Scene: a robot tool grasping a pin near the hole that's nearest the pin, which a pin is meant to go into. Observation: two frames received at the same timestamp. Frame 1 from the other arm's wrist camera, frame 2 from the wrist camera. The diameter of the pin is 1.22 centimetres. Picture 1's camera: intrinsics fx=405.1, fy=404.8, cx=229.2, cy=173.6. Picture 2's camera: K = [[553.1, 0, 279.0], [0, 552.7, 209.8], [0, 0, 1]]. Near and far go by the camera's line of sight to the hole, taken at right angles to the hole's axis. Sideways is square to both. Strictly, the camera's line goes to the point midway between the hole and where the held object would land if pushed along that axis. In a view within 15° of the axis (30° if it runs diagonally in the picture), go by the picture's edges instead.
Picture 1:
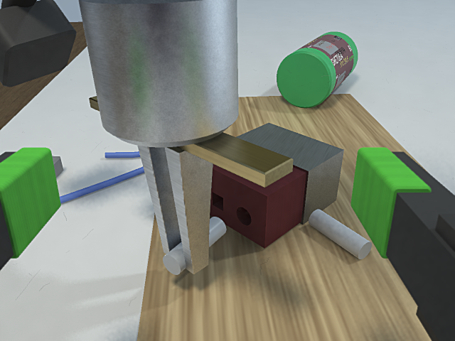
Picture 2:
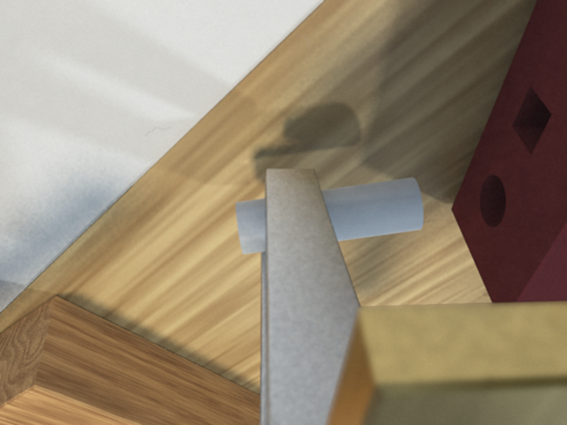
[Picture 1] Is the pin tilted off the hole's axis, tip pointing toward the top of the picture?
Yes
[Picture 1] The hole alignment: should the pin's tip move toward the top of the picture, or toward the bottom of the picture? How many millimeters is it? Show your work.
Tip at (217, 225), hole at (243, 216)
Gap along the axis ≈ 20.4 mm
Pushed straight in, it lands at (241, 211)
Its miss has a component of 5.3 px toward the top of the picture
Scale that way ≈ 1.6 px/mm
Offset = 5.3 / 1.6 = 3.3 mm
=> 3.3 mm down
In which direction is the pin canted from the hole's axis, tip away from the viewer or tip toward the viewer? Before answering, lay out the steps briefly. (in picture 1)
If it were straight, the pin would be seen about 57° from end-on
It's seen about 50° from end-on
Its rear end leans 57 - 50 = 7° toward the viewer, so its tip points away from the viewer
=> Away
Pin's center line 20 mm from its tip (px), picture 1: (196, 243)
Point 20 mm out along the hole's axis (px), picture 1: (220, 230)
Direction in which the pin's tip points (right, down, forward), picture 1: [0.57, -0.41, 0.71]
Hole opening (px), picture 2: (492, 201)
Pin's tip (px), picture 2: (415, 203)
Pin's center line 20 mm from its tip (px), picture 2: (330, 215)
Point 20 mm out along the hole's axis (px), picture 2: (412, 201)
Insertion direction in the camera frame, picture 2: [0.99, -0.01, 0.12]
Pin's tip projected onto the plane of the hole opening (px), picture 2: (499, 202)
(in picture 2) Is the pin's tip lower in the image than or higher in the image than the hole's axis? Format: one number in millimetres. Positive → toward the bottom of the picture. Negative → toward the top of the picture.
0.5
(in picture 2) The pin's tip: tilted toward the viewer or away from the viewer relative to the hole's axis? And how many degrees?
7 degrees toward
